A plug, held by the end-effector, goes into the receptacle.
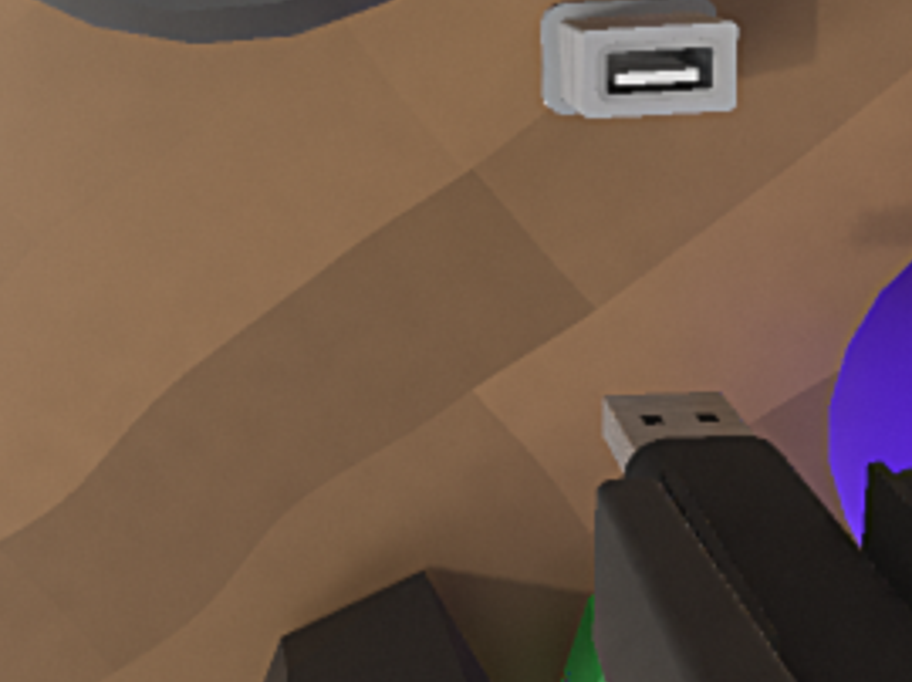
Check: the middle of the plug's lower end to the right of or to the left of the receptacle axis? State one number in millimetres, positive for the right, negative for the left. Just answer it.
-5.4

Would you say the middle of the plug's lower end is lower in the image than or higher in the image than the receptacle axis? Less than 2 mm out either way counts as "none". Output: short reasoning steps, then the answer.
Tip at [660, 412], receptacle at [659, 70]
Gap along the axis ≈ 26.0 mm
Pushed straight in, it lands at [599, 319]
Its miss has a component of 249.1 px toward the bottom of the picture
Scale that way ≈ 7.93 px/mm
Offset = 249.1 / 7.93 = 31.4 mm
Answer: lower

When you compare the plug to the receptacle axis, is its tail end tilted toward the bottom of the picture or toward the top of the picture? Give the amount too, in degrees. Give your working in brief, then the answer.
Tip at [660, 412]
30 mm back along its center line: [784, 598]
If it were straight, that would be at [778, 589]
The difference has a component of 8.2 px toward the bottom of the picture
At about 11.81 px/mm, that's 8.2 / 11.81 = 0.7 mm
Its tail end leans asin(0.7 / 30) = 1° that way, so its tip points toward the top of the picture
Answer: 1° down

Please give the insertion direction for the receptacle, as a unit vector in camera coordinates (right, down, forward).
[0.03, -0.20, 0.98]

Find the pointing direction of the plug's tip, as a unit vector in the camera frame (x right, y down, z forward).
[0.01, -0.22, 0.97]

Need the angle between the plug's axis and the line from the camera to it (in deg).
32

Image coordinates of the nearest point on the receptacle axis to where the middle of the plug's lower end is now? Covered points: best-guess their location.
[739, 111]
